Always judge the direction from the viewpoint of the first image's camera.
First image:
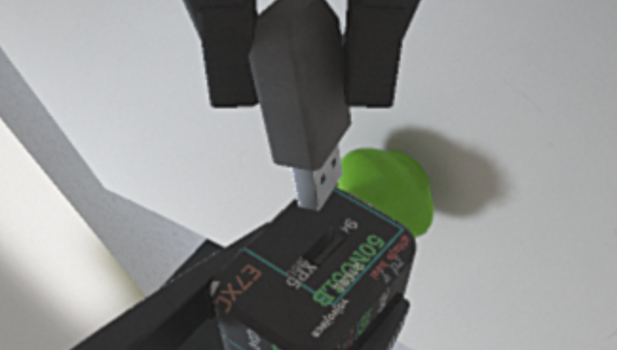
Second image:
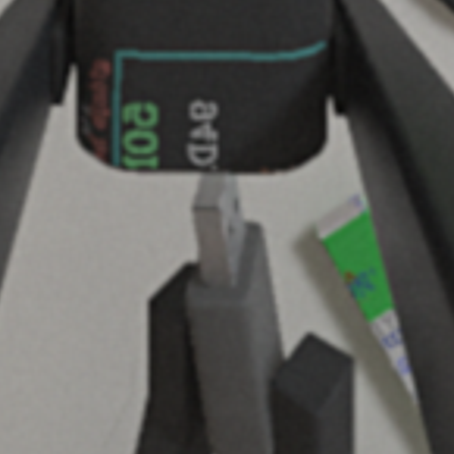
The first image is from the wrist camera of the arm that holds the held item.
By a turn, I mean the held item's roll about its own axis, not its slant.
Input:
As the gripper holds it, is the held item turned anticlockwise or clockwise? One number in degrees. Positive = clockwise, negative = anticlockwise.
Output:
24.9
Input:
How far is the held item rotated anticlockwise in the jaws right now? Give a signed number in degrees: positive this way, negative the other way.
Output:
-24.9
